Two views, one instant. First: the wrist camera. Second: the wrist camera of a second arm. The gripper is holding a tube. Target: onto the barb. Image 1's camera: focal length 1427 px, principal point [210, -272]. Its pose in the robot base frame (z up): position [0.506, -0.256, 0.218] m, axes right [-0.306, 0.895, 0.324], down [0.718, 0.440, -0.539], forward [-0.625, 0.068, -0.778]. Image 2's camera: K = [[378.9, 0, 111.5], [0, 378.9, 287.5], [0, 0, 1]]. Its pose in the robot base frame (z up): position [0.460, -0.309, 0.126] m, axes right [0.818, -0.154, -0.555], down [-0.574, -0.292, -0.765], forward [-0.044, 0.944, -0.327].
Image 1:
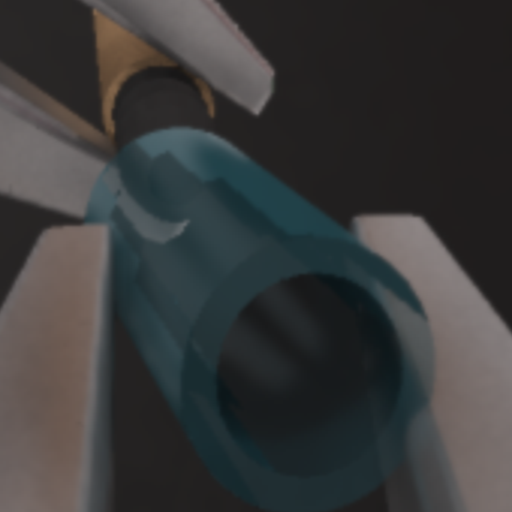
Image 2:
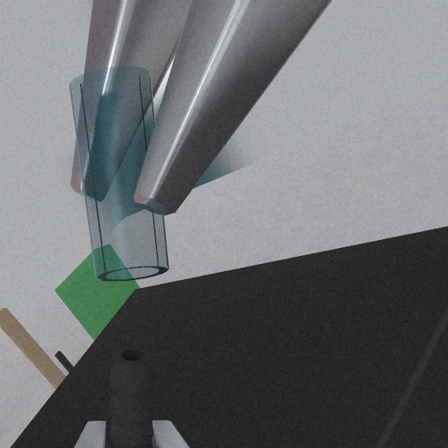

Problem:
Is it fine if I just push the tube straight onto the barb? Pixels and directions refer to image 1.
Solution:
No. Swing the tube's rear end 9° left, pivoting on its leading end. Move the tube 1.0 mm right and 2.1 mm away from the camera. Then push it straight on.
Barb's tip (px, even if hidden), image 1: [176, 178]
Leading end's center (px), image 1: [175, 222]
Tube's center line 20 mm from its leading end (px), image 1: [235, 289]
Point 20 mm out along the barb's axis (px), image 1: [192, 241]
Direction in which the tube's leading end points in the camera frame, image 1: [-0.24, 0.10, 0.97]
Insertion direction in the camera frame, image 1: [-0.10, 0.04, 0.99]
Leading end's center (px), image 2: [132, 273]
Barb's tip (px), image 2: [132, 355]
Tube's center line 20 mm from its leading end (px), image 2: [120, 176]
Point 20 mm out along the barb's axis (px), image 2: [134, 273]
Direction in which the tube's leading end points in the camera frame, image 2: [0.13, 0.97, 0.21]
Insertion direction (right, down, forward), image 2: [0.00, 0.96, 0.30]
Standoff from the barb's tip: 20.7 mm
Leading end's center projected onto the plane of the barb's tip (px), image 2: [130, 359]
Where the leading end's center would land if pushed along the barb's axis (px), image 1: [161, 159]

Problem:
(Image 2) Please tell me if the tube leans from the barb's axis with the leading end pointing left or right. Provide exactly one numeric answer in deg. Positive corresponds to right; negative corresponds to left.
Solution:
8

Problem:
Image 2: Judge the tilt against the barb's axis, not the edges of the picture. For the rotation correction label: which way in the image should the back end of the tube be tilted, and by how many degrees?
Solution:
Right, 8°
